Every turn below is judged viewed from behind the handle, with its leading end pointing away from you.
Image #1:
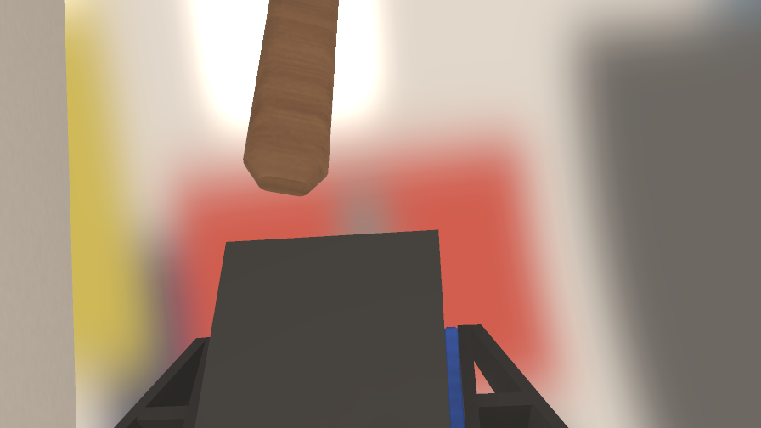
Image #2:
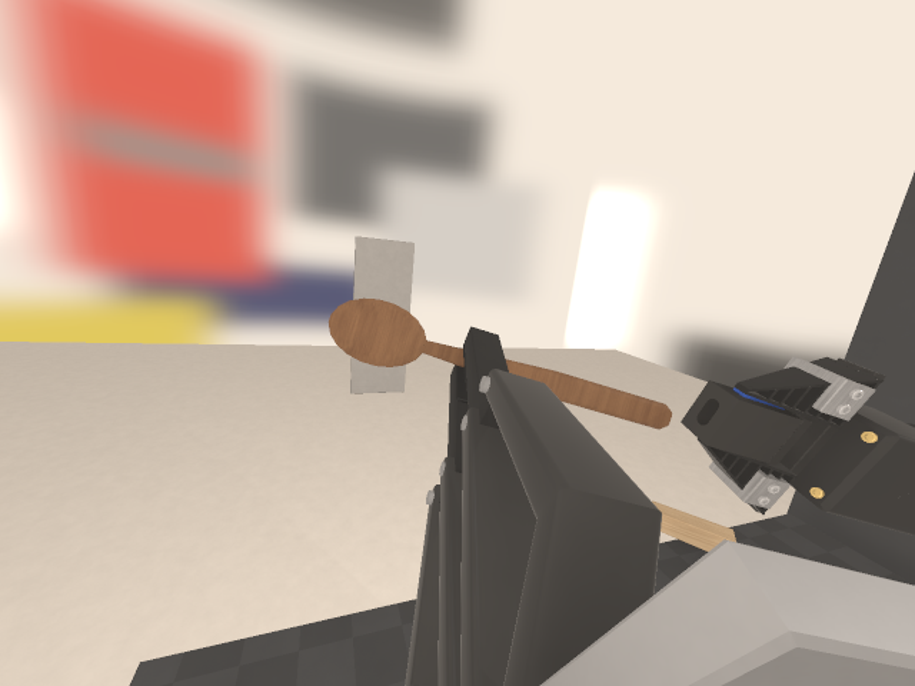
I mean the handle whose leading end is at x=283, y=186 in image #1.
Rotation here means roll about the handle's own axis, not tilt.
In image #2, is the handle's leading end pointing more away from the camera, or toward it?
away
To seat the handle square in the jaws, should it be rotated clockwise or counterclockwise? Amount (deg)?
clockwise, 29°
